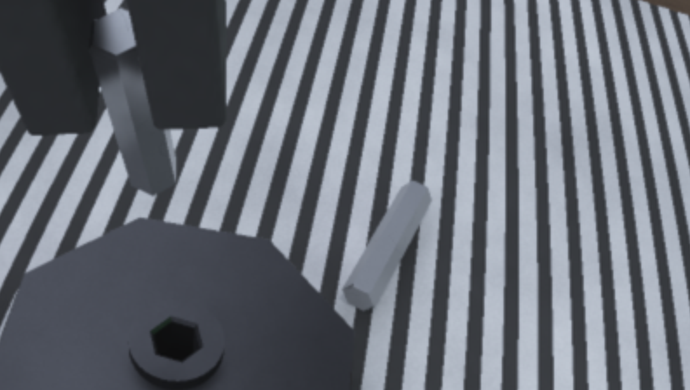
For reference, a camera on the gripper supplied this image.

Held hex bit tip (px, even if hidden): [154, 174]
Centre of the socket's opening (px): [176, 338]
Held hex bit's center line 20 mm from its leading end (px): [139, 118]
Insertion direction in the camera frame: [-0.18, 0.64, 0.75]
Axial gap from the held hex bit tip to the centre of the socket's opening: 40.1 mm
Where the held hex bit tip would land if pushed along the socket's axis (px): [154, 299]
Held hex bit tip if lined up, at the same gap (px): [179, 217]
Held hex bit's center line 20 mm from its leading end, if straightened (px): [155, 93]
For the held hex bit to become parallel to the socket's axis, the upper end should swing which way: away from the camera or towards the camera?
Away
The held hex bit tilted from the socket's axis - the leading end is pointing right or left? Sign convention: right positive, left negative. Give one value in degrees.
7
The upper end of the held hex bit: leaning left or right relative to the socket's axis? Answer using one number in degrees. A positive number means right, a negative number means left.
-7
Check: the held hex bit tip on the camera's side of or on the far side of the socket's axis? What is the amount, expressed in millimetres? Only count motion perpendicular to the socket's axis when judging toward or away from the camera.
10.4 mm to the far side
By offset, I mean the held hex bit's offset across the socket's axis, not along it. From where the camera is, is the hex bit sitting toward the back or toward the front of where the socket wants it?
back
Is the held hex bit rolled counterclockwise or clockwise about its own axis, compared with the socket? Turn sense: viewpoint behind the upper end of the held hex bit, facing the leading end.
Clockwise
